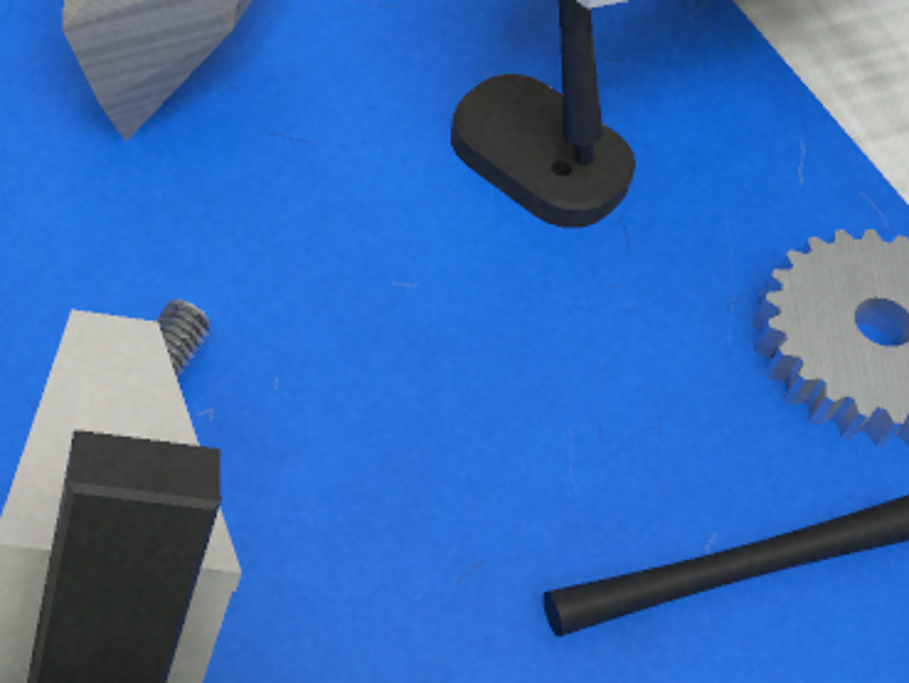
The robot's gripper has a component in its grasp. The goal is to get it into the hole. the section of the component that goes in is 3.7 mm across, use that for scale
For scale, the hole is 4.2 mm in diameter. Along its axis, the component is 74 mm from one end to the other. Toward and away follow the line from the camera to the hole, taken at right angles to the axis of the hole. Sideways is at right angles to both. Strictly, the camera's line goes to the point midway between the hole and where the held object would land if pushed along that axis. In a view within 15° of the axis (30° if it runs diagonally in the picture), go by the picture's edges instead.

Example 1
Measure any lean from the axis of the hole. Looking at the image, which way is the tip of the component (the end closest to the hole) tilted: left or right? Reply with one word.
right
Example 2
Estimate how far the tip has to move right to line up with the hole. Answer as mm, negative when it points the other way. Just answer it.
-4.0
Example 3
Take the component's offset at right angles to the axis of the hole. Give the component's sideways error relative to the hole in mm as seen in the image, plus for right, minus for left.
+4.0 mm
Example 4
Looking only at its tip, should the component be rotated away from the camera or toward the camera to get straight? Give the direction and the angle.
Away from the camera, 13°
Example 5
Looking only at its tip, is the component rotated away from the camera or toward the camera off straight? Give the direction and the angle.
Toward the camera, 13°
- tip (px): [585, 160]
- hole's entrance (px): [561, 168]
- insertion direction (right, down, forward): [0.01, 0.55, 0.84]
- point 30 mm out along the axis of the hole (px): [591, 65]
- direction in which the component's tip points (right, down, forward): [0.21, 0.76, 0.61]
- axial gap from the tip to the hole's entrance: 3.1 mm
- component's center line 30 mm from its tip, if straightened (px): [617, 55]
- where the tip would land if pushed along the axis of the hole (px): [581, 170]
